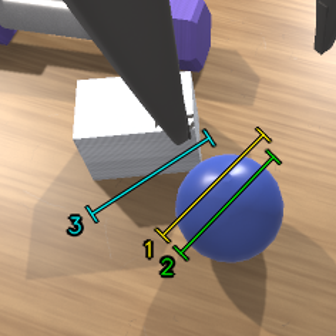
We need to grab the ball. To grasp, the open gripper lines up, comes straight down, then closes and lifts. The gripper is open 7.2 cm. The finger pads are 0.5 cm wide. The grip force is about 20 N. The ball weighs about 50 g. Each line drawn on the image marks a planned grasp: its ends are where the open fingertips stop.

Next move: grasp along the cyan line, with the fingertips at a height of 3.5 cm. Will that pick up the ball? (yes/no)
no
